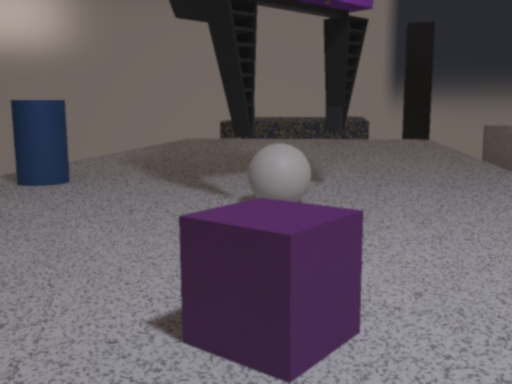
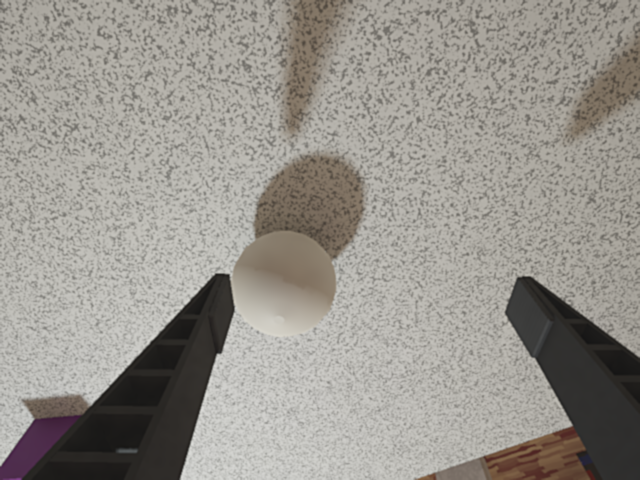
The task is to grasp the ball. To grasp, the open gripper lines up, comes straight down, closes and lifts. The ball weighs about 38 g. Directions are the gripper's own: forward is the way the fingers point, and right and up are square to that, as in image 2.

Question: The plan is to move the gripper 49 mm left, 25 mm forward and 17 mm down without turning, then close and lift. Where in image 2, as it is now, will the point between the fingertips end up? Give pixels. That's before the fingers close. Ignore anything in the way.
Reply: [255, 285]

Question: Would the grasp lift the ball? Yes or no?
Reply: Yes

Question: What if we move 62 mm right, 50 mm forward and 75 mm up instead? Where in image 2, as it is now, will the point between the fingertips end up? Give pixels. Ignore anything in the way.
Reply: [534, 60]

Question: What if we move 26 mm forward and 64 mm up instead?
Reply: [375, 99]

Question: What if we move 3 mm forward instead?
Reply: [370, 287]
